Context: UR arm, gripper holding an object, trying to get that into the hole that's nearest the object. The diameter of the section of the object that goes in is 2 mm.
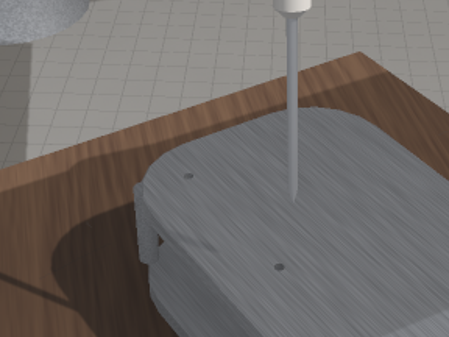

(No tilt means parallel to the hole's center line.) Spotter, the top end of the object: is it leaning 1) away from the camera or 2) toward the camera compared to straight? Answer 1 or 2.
1

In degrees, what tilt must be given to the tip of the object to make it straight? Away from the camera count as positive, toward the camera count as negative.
+10°

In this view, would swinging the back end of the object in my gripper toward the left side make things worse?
Yes

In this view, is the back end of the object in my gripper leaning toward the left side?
Yes

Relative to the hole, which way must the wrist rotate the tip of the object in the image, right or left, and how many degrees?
Left, 2 degrees

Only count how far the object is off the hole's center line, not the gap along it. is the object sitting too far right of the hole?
yes
